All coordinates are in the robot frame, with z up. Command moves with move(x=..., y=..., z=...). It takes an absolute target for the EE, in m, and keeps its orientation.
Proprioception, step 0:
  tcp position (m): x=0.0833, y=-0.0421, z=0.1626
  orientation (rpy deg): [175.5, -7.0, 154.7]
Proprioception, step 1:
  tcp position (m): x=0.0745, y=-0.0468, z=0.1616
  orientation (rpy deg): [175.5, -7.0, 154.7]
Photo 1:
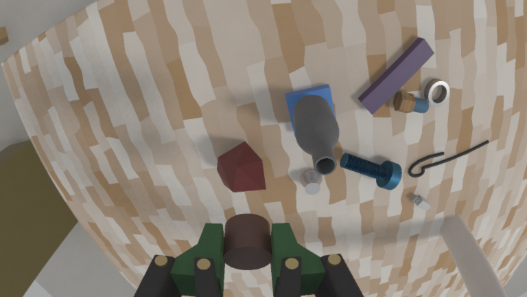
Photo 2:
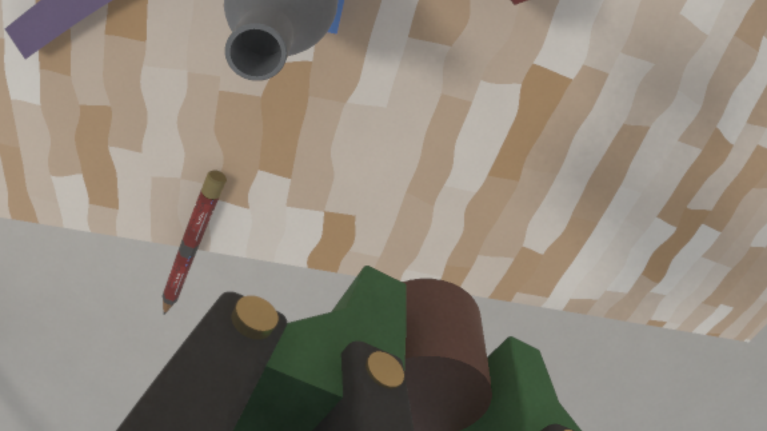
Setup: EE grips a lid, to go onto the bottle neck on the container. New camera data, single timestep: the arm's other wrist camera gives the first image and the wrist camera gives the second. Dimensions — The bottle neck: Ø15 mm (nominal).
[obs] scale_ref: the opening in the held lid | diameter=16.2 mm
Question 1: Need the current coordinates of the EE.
x=0.0745, y=-0.0468, z=0.1616
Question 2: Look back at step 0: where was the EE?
x=0.0833, y=-0.0421, z=0.1626
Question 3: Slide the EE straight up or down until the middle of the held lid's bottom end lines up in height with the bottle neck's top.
move(x=0.0745, y=-0.0468, z=0.1025)
